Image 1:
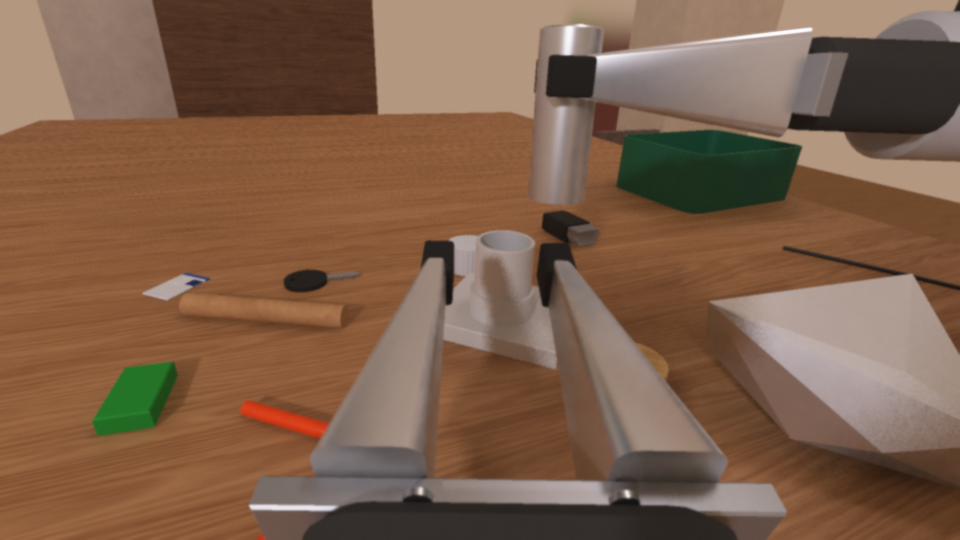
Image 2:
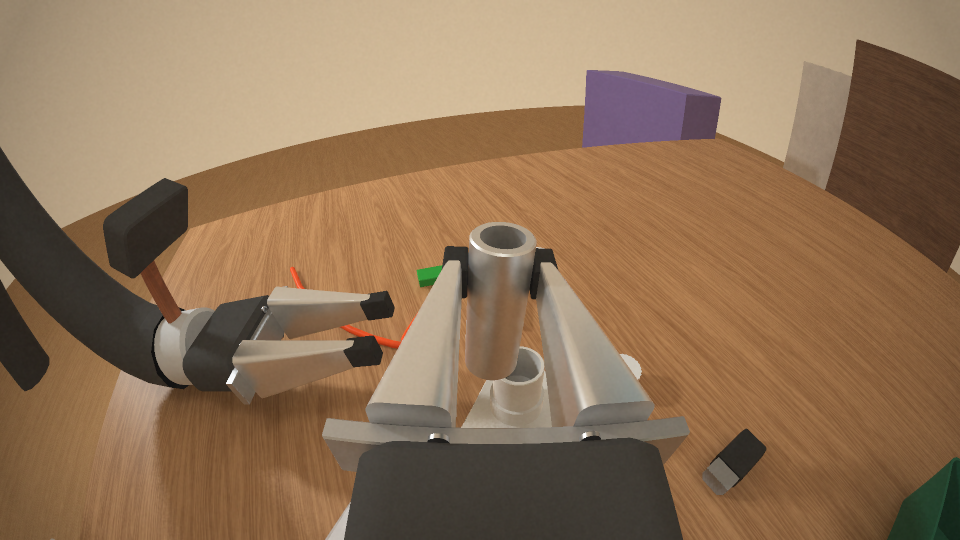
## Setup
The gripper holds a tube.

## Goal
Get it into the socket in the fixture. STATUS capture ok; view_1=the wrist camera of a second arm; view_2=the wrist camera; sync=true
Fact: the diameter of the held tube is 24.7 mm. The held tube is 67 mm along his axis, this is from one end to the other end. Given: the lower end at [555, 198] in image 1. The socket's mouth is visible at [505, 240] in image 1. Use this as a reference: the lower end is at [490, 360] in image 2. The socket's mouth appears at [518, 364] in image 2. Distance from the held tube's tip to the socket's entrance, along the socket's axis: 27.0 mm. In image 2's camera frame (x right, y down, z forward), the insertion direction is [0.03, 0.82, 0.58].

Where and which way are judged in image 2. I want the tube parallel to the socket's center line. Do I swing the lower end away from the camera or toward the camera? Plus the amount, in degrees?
0°
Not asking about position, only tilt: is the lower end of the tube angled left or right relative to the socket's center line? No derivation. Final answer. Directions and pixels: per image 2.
Left
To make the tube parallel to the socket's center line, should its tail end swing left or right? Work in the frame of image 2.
Left
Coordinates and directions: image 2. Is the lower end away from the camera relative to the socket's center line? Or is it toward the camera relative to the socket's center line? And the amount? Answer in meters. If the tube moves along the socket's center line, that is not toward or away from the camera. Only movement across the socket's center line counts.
0.020 m toward
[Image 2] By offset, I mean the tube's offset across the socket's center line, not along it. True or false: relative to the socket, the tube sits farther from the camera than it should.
False
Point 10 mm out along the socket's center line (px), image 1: [506, 221]
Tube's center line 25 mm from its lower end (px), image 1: [561, 139]
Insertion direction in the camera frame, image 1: [-0.03, 0.90, 0.43]
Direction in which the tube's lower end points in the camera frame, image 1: [-0.03, 0.93, 0.35]
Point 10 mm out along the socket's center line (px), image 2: [519, 352]
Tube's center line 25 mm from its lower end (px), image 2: [494, 321]
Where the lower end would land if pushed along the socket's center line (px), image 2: [491, 393]
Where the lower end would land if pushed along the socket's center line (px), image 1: [549, 254]
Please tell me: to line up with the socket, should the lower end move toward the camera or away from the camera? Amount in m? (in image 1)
0.013 m away
